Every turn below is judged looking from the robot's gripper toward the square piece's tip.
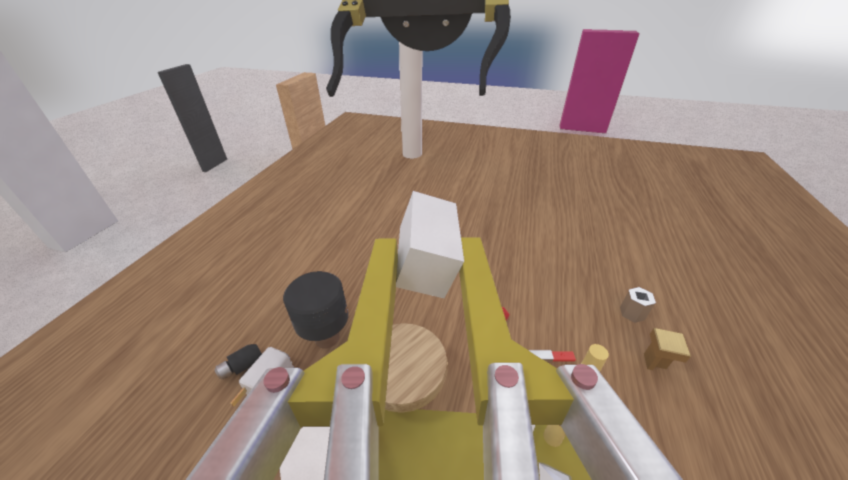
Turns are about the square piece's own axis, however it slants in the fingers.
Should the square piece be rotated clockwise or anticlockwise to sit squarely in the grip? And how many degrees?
19.5 degrees anticlockwise
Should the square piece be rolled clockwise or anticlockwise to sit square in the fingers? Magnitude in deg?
19.5 degrees anticlockwise
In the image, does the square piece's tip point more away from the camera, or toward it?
away
